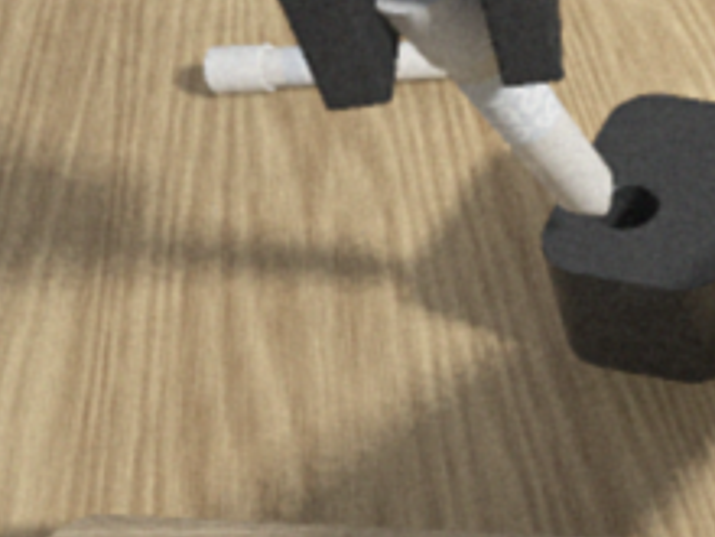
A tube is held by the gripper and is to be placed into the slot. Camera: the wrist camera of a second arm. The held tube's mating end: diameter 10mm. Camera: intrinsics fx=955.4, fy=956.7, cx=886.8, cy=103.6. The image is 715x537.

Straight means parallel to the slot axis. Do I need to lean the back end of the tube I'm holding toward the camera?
No.
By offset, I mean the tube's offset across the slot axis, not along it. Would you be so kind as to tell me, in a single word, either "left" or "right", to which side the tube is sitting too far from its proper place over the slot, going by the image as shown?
left
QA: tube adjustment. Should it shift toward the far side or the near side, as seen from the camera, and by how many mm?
Far side, 7 mm
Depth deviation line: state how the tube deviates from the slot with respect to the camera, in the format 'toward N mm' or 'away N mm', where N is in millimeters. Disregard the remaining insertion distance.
toward 7 mm
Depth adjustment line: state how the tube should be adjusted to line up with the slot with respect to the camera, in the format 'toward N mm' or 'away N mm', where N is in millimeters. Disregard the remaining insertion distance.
away 7 mm
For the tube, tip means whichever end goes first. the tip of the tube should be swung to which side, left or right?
left
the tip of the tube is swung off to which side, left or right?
right
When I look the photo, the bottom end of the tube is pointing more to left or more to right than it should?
right
